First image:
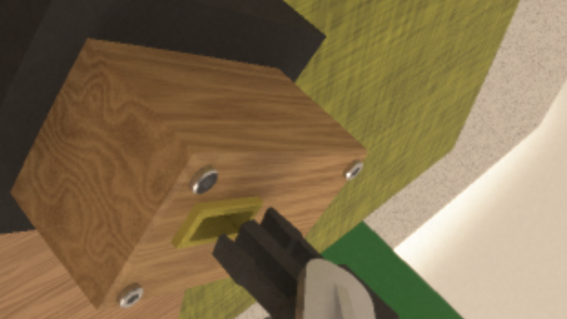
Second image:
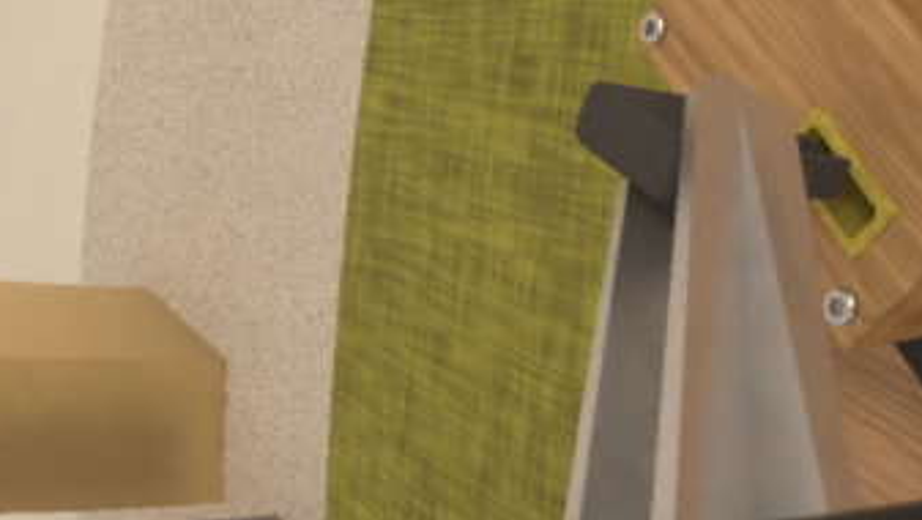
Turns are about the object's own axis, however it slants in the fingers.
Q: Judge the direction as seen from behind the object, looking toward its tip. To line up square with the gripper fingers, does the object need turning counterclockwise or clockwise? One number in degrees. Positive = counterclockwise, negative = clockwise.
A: -23
